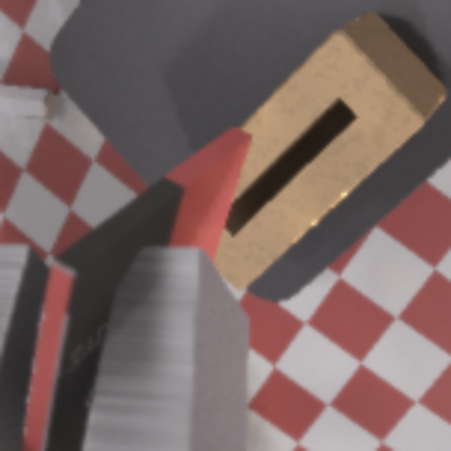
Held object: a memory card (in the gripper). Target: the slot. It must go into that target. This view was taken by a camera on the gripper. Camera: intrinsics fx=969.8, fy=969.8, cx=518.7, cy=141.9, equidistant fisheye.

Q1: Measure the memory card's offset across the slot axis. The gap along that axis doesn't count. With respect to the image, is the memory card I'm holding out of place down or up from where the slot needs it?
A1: up
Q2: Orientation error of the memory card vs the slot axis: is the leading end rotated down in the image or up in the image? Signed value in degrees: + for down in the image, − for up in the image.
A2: 0
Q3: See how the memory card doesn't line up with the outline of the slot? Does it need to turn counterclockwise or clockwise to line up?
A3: clockwise
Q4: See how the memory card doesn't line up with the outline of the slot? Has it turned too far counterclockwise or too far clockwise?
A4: counterclockwise
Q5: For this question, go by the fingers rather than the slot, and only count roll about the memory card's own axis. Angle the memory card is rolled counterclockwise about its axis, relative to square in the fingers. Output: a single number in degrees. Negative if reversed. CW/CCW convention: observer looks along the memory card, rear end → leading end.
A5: -25
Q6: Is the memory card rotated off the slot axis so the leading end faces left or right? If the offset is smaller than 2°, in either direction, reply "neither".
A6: neither
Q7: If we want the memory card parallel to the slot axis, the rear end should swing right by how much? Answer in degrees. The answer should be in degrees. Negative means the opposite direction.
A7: 0
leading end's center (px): (212, 233)
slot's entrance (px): (283, 170)
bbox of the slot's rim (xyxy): [215, 96, 358, 237]
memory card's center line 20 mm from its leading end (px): (115, 323)
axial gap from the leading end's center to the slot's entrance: 26.3 mm
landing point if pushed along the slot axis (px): (300, 152)
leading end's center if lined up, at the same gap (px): (192, 252)
